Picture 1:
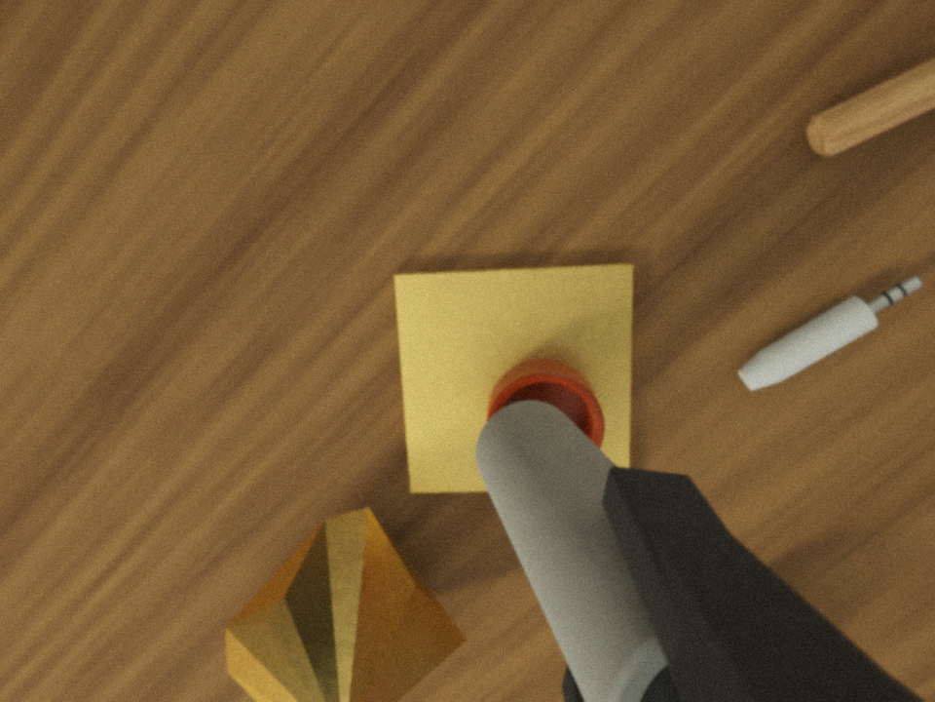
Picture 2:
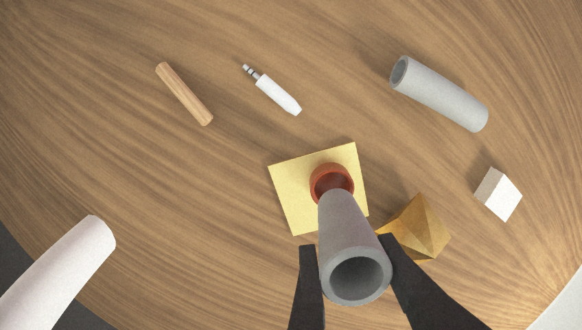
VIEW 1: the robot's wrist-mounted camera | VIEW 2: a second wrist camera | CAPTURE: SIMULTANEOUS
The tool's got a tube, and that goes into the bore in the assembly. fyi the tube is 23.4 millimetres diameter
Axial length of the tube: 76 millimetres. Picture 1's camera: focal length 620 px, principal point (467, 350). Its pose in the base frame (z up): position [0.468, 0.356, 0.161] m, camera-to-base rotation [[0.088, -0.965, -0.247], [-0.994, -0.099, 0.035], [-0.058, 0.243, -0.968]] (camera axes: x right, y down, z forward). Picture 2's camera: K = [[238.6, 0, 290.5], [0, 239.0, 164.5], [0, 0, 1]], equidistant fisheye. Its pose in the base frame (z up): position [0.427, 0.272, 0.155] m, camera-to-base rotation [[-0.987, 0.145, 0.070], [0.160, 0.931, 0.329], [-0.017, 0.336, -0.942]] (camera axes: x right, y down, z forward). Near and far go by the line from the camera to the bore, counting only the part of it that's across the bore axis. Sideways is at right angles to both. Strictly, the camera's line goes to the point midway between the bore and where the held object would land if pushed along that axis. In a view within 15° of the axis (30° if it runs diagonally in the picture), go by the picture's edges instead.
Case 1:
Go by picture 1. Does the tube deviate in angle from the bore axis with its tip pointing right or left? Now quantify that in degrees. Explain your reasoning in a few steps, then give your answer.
Tip at (526, 450)
50 mm back along its center line: (614, 575)
If it were straight, that would be at (538, 586)
The difference has a component of 77.4 px right
At about 6.87 px/mm, that's 77.4 / 6.87 = 11.3 mm
Its back end leans asin(11.3 / 50) = 13° that way, so its tip points left
Answer: left, 13°
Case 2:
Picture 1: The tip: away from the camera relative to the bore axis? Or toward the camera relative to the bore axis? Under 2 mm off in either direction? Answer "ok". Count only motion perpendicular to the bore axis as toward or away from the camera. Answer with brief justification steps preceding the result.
Picture 1: tip at (526, 450), bore at (545, 429)
Picture 2: tip at (336, 207), bore at (332, 189)
Let g be the gap along the axis, d the offset away from picture 1's camera, and s the offset to the right in picture 1
s ≈ -4.9 mm
In picture 1 it looks 4.0 mm out along the axis: 0.37 g + 0.93 d + 0.04 s = 4.0
In picture 2 it looks 10.7 mm out along the axis: 0.46 g - 0.04 d - 0.89 s = 10.7
Solving: g = 13.7 mm, d = -0.9 mm
Answer: ok
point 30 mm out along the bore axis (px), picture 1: (554, 484)
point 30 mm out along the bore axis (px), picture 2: (340, 214)
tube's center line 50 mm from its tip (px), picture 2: (347, 243)
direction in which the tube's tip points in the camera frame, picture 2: [0.10, -0.13, 0.99]
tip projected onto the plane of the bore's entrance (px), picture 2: (333, 196)
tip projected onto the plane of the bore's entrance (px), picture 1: (524, 428)
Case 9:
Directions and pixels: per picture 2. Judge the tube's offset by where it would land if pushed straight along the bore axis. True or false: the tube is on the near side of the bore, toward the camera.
False
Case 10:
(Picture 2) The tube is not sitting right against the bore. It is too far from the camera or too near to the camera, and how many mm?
Too far from the camera, by 4.9 mm.
